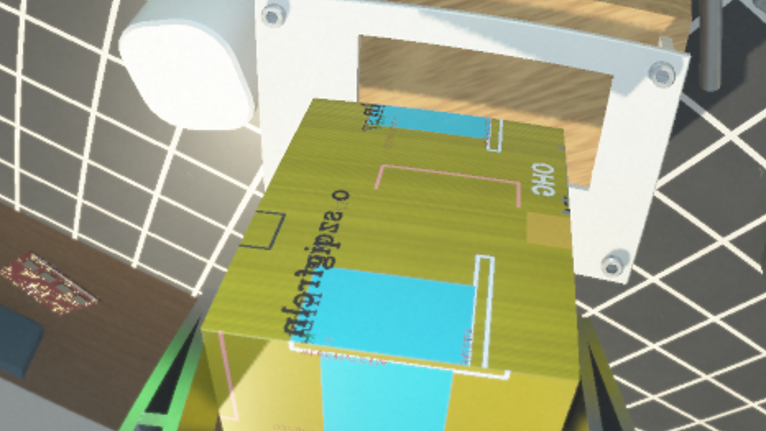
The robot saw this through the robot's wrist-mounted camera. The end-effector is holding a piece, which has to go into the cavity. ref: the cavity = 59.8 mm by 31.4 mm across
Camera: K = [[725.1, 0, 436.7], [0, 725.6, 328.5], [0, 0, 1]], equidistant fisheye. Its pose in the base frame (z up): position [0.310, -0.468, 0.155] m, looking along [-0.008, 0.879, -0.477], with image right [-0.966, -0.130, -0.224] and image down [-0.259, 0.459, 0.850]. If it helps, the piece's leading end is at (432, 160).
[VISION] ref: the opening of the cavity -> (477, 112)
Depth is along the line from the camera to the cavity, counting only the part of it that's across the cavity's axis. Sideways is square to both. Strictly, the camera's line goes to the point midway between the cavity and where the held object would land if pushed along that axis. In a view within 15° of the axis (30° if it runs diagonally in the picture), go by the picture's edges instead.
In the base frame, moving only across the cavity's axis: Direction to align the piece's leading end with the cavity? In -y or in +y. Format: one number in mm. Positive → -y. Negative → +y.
4
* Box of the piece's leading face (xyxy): [313, 97, 563, 221]
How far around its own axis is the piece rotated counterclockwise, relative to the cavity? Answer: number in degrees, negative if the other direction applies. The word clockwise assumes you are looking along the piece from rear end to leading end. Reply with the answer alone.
-1.2
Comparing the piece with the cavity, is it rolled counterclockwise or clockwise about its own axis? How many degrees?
1.2° clockwise
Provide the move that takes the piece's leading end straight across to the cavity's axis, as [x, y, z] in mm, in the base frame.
[-5.6, -4.4, -1.2]
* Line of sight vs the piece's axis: 32.3°
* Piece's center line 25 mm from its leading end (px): (419, 228)
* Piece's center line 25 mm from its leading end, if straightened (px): (404, 221)
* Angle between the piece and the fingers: 5.0°
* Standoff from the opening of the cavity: 20 mm
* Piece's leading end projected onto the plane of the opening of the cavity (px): (450, 122)
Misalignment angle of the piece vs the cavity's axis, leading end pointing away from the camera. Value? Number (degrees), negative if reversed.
-0.9
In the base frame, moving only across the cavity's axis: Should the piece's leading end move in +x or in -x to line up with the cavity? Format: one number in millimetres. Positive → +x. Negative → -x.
-6
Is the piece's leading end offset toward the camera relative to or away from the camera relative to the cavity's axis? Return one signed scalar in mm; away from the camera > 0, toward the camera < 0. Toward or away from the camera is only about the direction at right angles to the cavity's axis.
5
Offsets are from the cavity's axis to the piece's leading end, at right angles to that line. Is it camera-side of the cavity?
No.
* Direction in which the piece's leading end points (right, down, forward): [0.10, -0.70, 0.70]
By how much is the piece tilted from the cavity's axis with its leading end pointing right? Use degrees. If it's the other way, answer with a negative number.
-7.2
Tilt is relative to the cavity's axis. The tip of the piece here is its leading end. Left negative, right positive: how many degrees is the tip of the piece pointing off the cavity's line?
-7.2°
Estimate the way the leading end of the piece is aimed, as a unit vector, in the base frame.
[0.08, 0.28, -0.96]
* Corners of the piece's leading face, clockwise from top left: (313, 97), (563, 128), (543, 221), (314, 191)
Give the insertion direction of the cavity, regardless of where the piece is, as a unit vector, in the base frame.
[-0.04, 0.31, -0.95]
